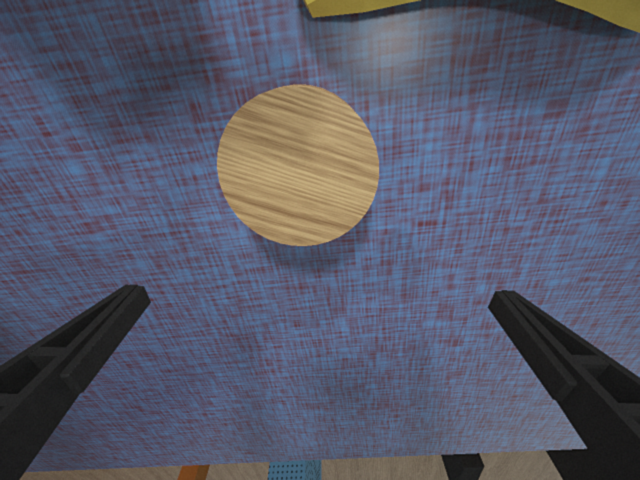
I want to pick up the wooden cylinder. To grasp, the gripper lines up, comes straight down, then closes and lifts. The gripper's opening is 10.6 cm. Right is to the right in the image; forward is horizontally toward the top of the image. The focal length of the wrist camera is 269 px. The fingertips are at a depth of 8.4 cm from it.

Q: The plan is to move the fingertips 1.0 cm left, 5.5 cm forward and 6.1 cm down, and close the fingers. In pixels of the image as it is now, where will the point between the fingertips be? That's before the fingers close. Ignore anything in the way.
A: [294, 84]

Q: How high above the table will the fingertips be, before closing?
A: 0.7 cm

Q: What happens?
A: A finger catches its edge, and pushes it aside.

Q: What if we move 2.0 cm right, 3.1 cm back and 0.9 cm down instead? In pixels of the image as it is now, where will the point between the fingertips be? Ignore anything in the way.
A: [369, 338]

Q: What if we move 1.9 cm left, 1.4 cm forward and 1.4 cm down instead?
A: [263, 234]

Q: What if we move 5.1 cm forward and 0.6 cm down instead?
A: [319, 111]

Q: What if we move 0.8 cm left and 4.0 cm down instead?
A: [303, 231]

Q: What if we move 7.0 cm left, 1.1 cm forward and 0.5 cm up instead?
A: [66, 278]
